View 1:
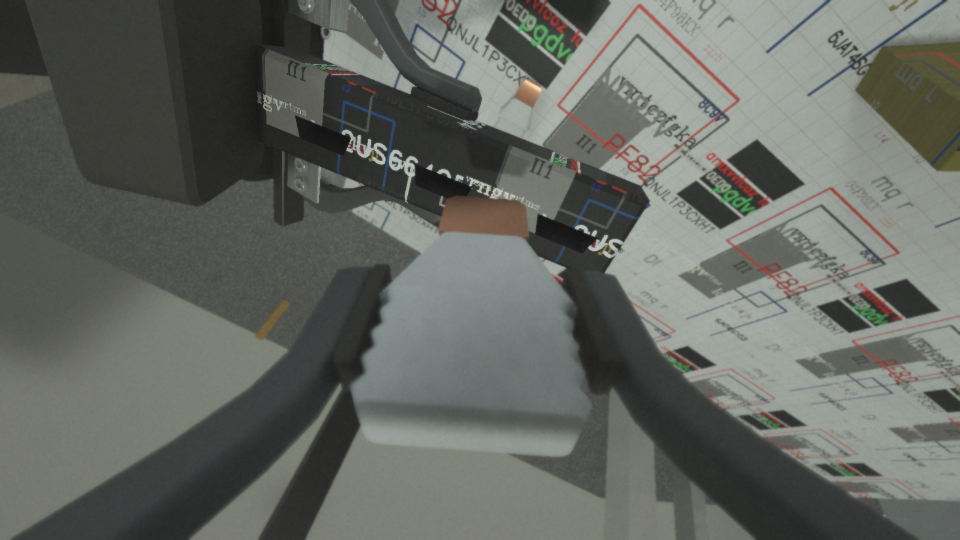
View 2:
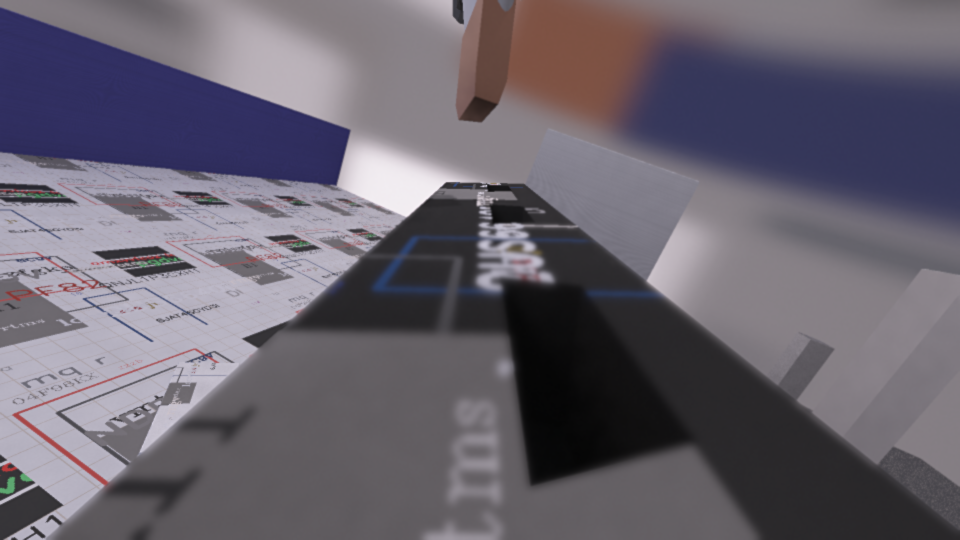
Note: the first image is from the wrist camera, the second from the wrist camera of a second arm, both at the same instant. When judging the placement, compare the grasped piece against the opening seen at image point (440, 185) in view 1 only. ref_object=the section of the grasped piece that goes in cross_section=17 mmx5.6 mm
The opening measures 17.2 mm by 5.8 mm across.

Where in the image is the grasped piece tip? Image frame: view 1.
(485, 206)
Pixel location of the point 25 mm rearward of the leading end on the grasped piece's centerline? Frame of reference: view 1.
(480, 276)
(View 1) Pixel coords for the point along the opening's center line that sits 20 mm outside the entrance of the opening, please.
(410, 208)
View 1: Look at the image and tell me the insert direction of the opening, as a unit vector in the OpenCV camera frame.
[0.24, -0.47, 0.85]
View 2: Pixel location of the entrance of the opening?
(509, 213)
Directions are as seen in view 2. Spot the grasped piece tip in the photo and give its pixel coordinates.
(477, 111)
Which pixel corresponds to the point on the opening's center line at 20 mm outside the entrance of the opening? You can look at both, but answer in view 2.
(517, 61)
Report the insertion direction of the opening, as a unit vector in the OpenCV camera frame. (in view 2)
[-0.02, 0.94, 0.33]
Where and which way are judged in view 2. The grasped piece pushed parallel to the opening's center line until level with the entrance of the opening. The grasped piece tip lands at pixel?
(476, 198)
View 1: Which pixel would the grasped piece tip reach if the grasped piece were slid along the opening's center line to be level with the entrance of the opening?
(498, 188)
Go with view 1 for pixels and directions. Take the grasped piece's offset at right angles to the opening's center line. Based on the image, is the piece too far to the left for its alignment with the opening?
No
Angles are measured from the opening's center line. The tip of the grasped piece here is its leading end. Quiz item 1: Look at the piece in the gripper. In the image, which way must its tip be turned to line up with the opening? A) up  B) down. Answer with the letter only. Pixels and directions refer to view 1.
B
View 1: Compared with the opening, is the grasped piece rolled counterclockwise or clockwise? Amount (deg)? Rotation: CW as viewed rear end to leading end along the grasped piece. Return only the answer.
counterclockwise, 14°
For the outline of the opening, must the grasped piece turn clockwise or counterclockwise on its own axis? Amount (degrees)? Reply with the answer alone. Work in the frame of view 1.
clockwise, 14°
